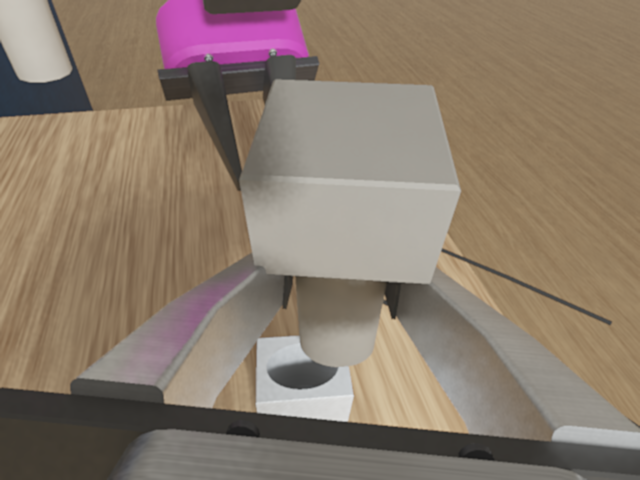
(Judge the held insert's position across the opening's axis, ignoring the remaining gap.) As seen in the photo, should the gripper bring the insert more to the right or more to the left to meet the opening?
It should bring it more to the left.

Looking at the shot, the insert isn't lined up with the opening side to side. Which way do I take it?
Left

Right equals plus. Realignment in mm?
-16 mm

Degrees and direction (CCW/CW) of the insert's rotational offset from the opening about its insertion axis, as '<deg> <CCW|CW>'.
10 CW

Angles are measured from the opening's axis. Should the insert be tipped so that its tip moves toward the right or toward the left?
Its tip should move toward the left.

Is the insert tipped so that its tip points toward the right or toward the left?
Its tip points toward the right.

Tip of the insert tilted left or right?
Right

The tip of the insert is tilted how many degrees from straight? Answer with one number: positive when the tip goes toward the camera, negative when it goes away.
-2°

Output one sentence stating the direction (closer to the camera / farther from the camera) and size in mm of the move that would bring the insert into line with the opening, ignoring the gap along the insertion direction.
Move it 6 mm closer to the camera.

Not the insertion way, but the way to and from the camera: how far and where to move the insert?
6 mm closer to the camera
